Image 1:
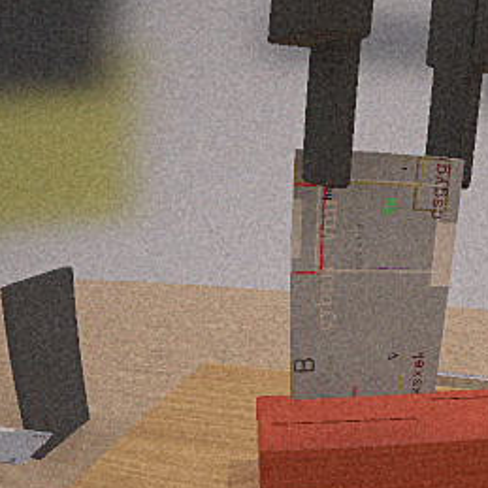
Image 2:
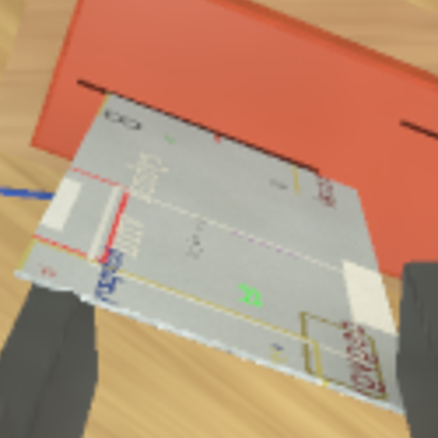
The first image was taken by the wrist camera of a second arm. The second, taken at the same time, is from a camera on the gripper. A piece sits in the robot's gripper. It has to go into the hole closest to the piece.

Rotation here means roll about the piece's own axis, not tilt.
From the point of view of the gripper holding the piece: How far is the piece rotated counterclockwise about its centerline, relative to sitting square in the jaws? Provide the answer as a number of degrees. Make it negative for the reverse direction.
-22

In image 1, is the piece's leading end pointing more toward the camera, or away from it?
away

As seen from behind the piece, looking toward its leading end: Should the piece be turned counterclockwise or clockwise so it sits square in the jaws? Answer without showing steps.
counterclockwise
